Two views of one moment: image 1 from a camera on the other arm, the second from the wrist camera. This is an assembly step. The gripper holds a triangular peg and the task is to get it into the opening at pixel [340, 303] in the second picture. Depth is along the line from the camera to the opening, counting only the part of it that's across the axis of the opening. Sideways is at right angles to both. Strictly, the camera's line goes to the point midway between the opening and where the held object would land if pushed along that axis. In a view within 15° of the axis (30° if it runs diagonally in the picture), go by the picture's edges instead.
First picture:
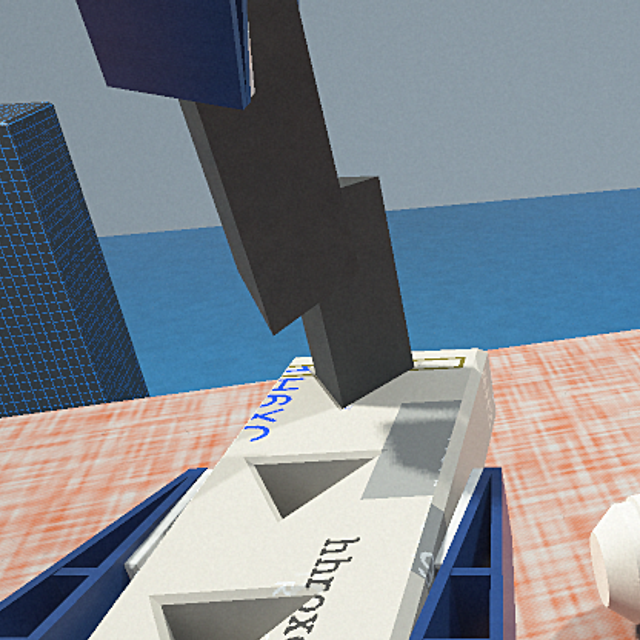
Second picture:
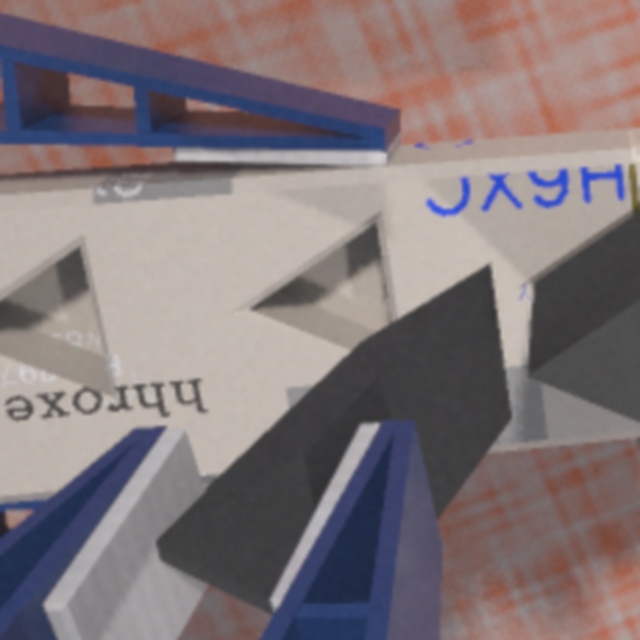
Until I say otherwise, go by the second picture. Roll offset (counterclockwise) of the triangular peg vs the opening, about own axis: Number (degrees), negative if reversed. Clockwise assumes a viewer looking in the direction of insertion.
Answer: 0
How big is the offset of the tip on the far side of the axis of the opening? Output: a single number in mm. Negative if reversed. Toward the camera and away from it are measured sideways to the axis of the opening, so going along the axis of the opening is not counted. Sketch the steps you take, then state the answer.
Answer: The second picture: tip at (454,341), opening at (340,303)
The first picture: tip at (291,292), opening at (304,474)
Let g be the gap along the axis, d the offset away from the second picture's camera, and s the offset to the right in the second picture
s ≈ 14.0 mm
In the second picture it looks -1.2 mm out along the axis: 0.31 g + 0.95 d - 0.1 s = -1.2
In the first picture it looks 29.0 mm out along the axis: 0.88 g - 0.35 d + 0.32 s = 29.0
Solving: g = 24.7 mm, d = -7.9 mm
Answer: -7.9
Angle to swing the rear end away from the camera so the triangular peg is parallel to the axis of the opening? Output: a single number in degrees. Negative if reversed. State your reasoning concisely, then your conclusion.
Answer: Tip at (454,341)
30 mm back along its center line: (351,454)
If it were straight, that would be at (434,432)
The difference has a component of 50.0 px farther from the camera
At about 9.49 px/mm, that's 50.0 / 9.49 = 5.3 mm
Its rear end leans asin(5.3 / 30) = 10° that way, so its tip points closer to the camera
Answer: -10
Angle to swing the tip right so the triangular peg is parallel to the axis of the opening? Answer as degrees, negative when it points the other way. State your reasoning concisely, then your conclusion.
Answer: Tip at (454,341)
30 mm back along its center line: (351,454)
If it were straight, that would be at (434,432)
The difference has a component of 71.0 px left
At about 10.53 px/mm, that's 71.0 / 10.53 = 6.7 mm
Its rear end leans asin(6.7 / 30) = 13° that way, so its tip points right
Answer: -13
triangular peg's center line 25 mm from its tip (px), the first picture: (247,146)
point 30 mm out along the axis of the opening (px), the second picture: (305,377)
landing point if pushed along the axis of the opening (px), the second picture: (467,284)
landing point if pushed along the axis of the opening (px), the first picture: (325,427)
